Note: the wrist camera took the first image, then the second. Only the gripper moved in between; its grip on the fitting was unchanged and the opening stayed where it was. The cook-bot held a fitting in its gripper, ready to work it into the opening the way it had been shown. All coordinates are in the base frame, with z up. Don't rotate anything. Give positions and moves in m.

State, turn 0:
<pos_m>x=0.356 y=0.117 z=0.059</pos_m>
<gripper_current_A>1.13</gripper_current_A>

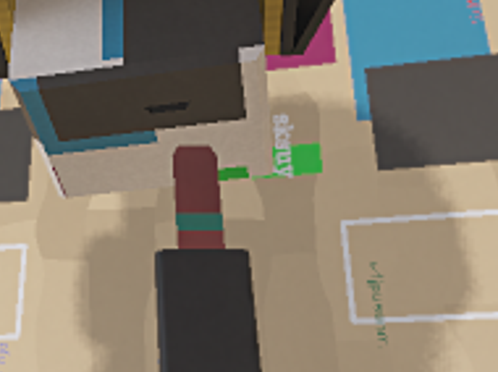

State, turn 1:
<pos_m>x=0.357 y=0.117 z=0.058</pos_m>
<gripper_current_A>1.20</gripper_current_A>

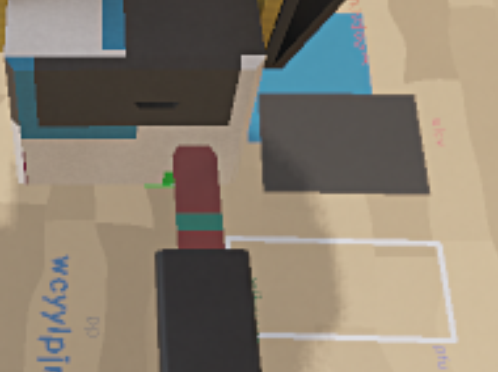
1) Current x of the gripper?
0.357
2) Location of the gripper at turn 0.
x=0.356 y=0.117 z=0.059
